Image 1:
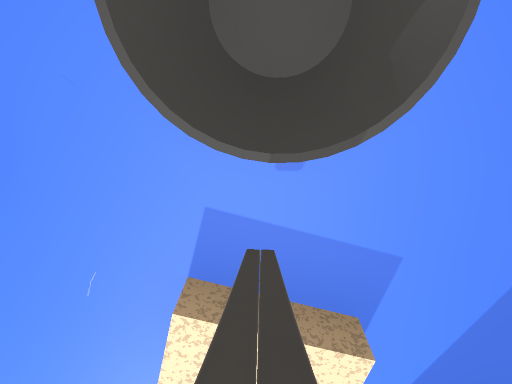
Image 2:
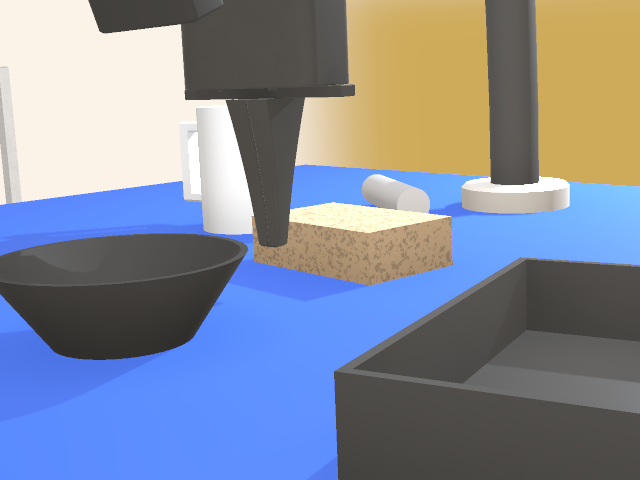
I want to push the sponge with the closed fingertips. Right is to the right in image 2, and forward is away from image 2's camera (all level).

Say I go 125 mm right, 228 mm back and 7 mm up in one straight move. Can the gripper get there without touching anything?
No.
